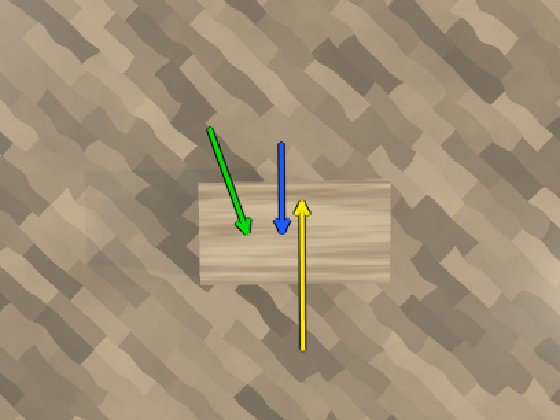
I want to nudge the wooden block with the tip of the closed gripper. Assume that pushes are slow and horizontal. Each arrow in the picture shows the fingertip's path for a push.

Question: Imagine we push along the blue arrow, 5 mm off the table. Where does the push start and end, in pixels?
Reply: From (281, 144) to (282, 231)

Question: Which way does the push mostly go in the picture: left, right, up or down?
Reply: down

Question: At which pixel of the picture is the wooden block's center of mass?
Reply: (286, 233)

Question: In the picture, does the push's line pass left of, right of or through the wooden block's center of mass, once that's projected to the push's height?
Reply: Through it

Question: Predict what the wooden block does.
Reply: It slides along with almost no turn.
